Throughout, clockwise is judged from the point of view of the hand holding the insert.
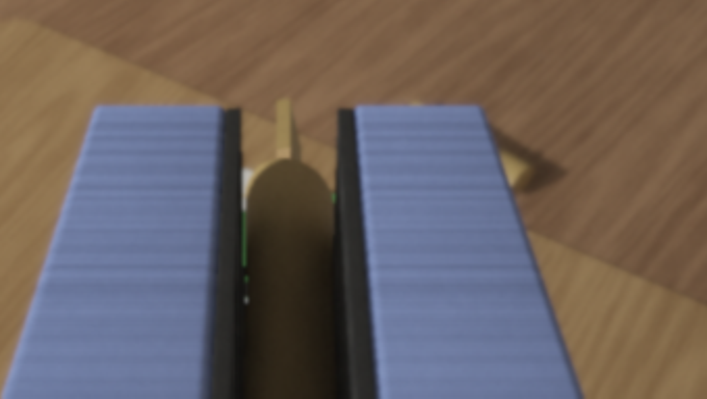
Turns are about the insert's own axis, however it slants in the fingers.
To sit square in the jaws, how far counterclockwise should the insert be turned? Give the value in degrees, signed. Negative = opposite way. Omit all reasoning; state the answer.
-11
